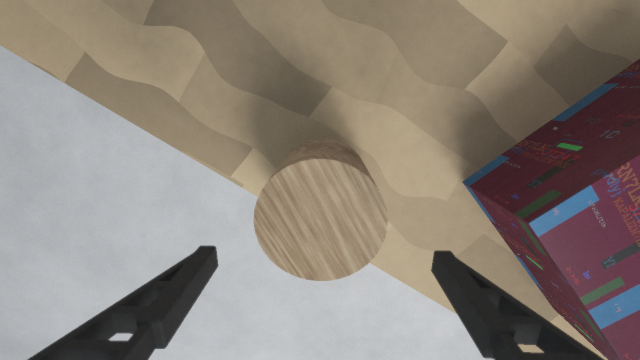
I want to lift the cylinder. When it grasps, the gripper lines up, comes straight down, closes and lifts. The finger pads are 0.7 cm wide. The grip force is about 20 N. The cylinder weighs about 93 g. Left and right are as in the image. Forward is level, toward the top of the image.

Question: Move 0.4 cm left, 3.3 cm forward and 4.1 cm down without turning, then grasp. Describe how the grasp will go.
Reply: A finger catches its edge, and pushes it aside.

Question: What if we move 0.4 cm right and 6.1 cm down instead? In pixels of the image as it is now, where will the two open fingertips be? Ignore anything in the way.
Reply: [263, 199] and [400, 201]

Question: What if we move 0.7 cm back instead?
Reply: [219, 272] and [429, 277]

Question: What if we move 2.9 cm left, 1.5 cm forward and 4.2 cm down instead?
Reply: [190, 184] and [348, 187]

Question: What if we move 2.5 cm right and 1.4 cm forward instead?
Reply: [280, 223] and [506, 227]
